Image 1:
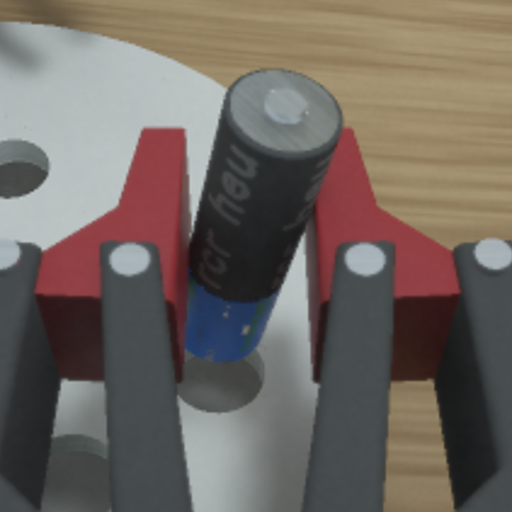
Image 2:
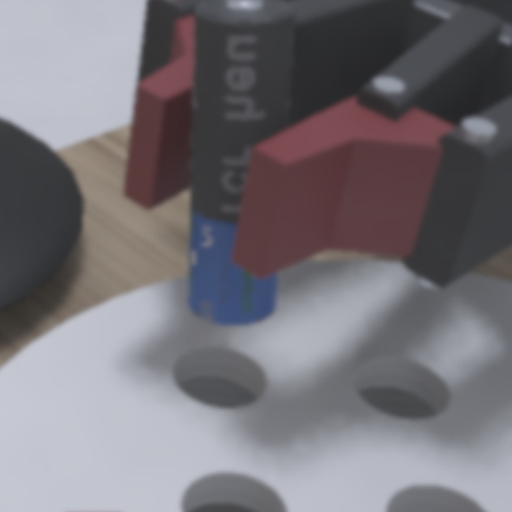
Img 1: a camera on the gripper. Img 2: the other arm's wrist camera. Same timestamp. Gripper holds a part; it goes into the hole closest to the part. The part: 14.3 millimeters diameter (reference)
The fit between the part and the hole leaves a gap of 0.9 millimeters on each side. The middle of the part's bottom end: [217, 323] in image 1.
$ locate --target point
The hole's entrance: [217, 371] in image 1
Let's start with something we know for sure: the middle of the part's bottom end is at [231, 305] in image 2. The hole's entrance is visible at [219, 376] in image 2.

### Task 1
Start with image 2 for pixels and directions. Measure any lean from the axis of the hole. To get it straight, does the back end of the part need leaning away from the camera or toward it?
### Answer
Toward the camera
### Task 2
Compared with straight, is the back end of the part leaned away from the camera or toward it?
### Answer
Away from the camera
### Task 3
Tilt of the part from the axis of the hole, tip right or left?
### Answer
right
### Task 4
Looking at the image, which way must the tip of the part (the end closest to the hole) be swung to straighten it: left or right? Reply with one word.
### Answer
left
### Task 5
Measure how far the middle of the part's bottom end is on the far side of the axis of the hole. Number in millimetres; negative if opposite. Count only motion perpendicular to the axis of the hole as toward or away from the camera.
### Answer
-0.1
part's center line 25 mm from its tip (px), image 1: [246, 233]
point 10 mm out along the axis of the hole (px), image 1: [217, 341]
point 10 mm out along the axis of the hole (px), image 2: [227, 331]
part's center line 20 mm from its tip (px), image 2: [236, 194]
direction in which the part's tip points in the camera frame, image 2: [0.04, 0.88, 0.47]
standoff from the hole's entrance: 15.5 mm
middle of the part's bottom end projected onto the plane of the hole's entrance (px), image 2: [220, 376]
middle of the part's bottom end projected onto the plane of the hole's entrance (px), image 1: [216, 371]
